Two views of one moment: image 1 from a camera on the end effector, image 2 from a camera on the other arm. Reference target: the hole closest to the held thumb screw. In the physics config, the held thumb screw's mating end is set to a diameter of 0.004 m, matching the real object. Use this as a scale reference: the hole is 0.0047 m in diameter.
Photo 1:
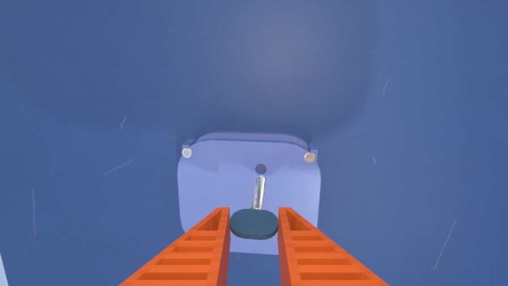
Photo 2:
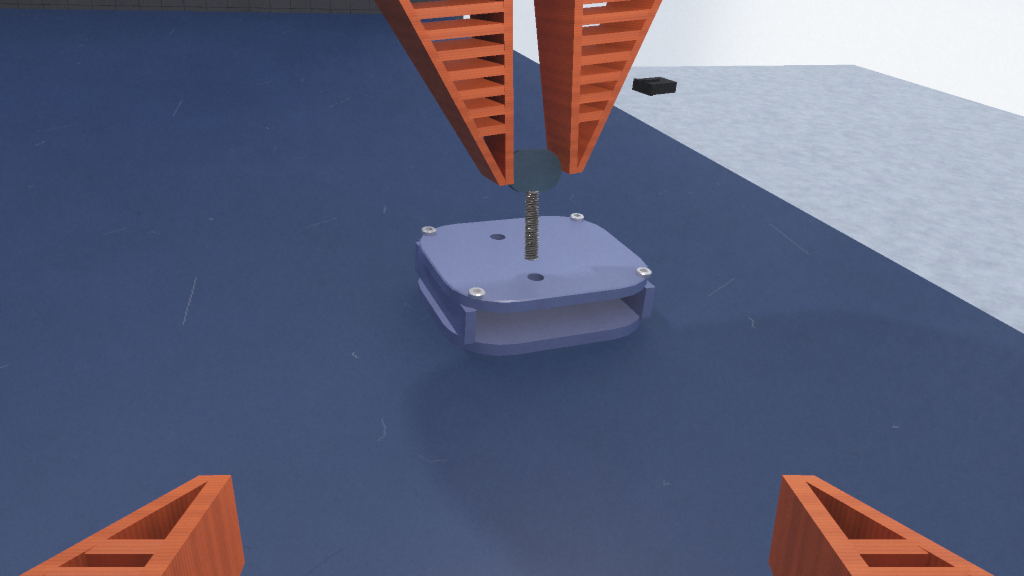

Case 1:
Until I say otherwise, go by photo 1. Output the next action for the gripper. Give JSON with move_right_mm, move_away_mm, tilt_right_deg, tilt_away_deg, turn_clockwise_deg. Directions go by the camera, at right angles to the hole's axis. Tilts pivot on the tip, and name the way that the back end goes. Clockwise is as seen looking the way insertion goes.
{"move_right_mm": -1.0, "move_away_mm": -2.5, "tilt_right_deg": 0, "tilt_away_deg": -15, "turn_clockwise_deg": 0}
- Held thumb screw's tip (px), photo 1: (261, 179)
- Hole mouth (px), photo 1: (260, 169)
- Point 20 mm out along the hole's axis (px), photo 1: (257, 189)
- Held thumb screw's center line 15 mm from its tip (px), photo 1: (257, 204)
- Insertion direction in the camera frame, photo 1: [0.09, -0.28, 0.96]
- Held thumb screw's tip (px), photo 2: (531, 259)
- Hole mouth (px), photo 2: (535, 277)
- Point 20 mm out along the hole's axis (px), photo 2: (542, 209)
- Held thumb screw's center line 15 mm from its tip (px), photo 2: (531, 204)
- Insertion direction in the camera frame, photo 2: [-0.07, 0.88, 0.46]
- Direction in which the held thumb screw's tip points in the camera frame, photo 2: [-0.01, 0.97, 0.23]
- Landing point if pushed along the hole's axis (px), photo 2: (529, 273)
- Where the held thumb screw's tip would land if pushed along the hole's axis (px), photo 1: (262, 175)
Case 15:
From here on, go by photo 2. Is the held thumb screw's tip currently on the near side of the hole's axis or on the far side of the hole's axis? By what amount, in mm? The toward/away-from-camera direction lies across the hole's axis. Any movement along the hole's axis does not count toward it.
2.1 mm to the far side
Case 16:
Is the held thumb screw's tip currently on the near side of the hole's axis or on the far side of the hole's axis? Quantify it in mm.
2.1 mm to the far side
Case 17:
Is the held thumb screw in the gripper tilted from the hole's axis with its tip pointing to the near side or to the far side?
Near side
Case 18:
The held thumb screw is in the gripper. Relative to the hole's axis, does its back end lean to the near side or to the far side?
Far side
